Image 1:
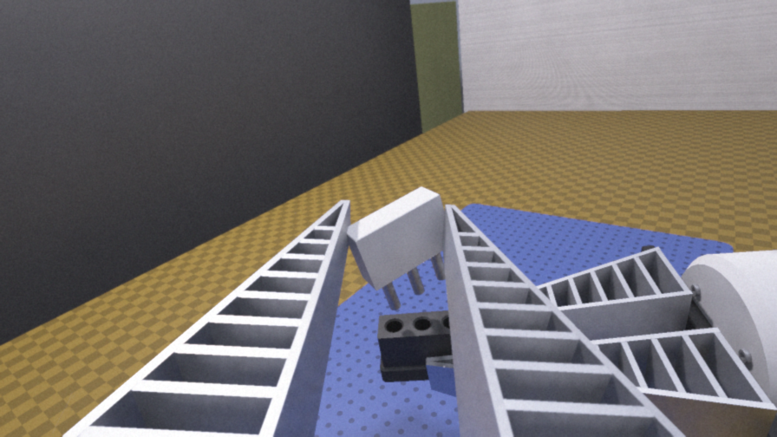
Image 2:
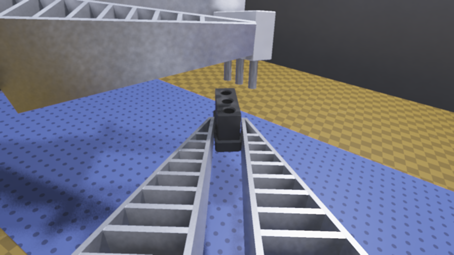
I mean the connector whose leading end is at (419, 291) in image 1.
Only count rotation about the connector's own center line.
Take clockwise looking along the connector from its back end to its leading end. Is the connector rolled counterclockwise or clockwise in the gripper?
counterclockwise

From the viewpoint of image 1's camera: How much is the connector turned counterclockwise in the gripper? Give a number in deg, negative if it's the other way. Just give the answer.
31
